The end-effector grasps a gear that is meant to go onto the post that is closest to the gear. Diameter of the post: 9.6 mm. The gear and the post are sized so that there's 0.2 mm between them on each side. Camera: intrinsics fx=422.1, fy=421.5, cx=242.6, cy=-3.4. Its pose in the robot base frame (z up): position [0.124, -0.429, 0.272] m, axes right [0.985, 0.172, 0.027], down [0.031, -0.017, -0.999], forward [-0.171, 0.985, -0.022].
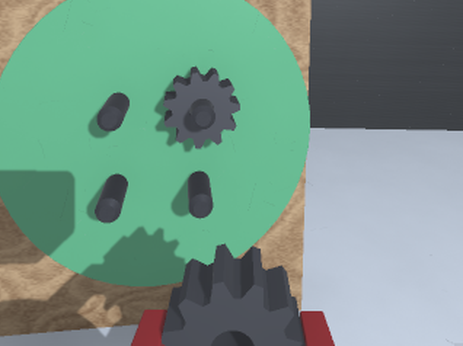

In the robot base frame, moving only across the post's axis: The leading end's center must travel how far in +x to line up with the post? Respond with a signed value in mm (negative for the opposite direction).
-4.9
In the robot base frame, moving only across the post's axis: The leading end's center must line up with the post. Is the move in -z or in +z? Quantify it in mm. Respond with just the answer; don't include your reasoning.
-z, 6.1 mm
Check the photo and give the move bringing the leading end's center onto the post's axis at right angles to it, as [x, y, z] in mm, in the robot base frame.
[-4.9, -1.6, -6.1]
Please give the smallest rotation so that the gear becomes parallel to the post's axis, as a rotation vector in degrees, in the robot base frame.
[0, 0, 8]
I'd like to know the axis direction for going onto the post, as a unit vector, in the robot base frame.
[-0.31, 0.95, 0.00]
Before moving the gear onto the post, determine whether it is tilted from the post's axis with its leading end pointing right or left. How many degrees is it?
Right, 8°
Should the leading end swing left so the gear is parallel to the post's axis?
Yes
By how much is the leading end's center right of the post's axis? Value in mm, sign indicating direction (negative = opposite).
6.0
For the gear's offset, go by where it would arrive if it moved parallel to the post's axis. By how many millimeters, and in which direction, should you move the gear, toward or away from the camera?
5.3 mm away from the camera
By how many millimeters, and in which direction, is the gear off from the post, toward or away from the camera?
5.3 mm toward the camera
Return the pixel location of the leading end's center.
[233, 305]
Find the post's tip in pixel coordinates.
[201, 208]
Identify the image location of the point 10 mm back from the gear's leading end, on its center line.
[232, 338]
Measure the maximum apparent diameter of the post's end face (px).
16 px
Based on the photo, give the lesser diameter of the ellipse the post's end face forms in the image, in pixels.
14 px
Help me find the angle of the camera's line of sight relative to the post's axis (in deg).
28°
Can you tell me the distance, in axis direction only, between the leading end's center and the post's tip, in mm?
58.3 mm
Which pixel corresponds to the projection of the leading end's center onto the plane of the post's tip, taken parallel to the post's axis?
[215, 192]
